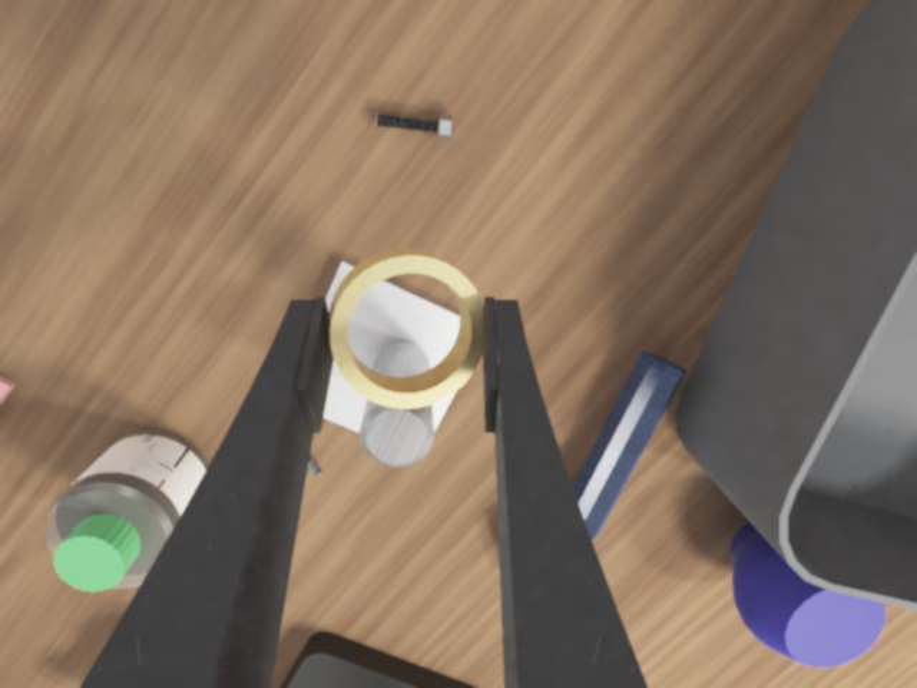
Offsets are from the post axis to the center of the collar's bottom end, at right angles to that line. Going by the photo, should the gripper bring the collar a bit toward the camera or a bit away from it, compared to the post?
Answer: A bit away from the camera, 39 mm.

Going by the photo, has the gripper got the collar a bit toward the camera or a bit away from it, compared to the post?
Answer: A bit toward the camera, 39 mm.

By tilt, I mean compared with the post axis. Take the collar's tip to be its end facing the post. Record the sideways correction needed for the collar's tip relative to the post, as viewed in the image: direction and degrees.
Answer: Right, 10°

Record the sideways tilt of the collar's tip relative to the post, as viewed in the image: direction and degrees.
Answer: Left, 10°

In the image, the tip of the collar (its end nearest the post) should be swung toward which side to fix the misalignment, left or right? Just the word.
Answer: right
